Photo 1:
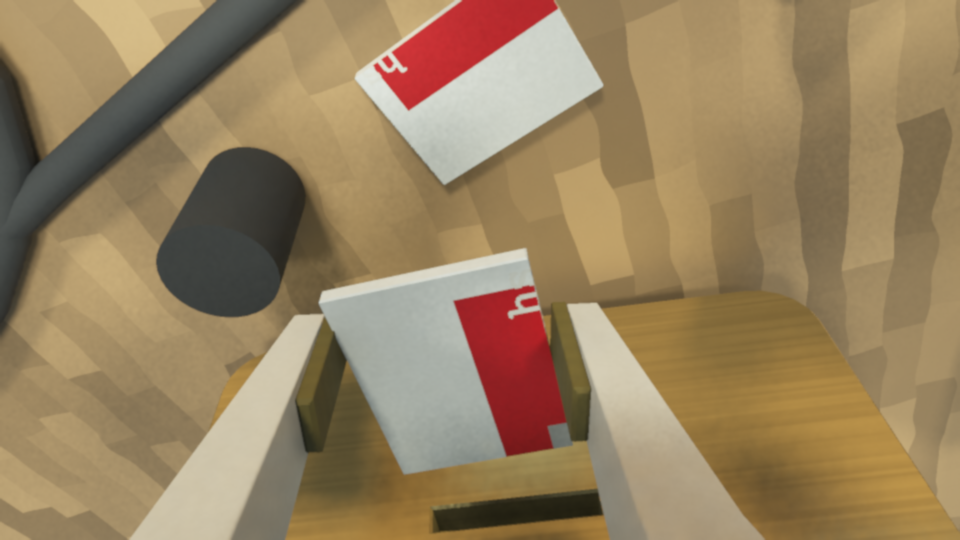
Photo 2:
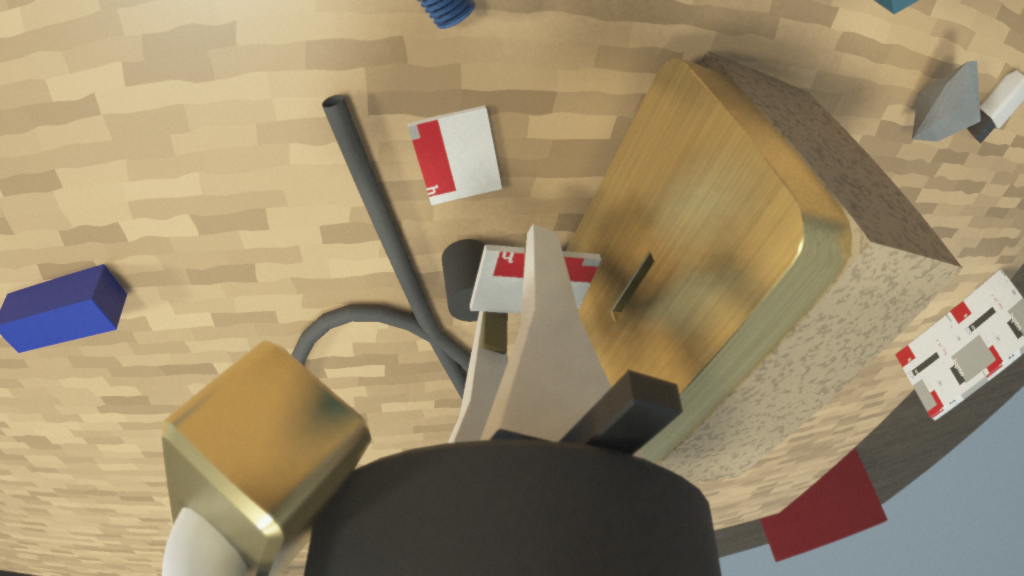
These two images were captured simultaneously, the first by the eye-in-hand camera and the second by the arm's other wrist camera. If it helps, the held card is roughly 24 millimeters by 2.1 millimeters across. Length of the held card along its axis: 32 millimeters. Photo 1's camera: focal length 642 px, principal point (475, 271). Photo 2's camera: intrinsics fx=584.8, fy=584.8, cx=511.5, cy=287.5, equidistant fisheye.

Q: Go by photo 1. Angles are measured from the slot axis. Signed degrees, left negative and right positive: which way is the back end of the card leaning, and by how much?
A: -6°

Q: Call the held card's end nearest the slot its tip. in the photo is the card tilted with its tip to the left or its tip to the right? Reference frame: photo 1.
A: right

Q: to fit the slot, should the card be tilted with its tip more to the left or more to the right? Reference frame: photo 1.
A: left

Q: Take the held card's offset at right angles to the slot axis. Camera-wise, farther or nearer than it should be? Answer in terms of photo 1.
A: Farther

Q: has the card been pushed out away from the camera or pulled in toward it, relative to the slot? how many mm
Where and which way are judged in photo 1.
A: pushed out away from the camera, 1 mm

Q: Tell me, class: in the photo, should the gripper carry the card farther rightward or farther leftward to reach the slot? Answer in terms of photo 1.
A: It should carry it farther rightward.

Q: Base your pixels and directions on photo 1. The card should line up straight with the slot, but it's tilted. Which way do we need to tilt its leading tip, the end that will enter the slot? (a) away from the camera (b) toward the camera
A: a

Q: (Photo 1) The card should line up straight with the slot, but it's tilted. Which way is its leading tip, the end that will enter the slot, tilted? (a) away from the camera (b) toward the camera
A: b
